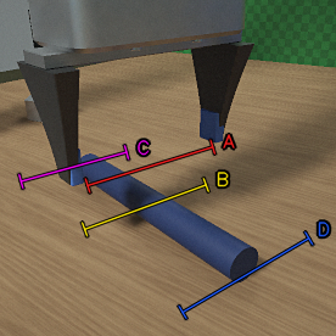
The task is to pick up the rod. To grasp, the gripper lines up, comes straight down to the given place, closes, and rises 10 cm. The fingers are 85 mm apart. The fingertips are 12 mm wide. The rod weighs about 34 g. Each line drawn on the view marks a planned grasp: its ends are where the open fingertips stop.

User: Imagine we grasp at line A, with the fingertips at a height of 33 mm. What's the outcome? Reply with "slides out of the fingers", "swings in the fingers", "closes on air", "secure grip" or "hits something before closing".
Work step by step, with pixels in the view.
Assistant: Open fingertips: (87, 185) and (212, 147)
Way in: clear.
Between the pads: nothing. They close 15 mm short of it.
Answer: closes on air
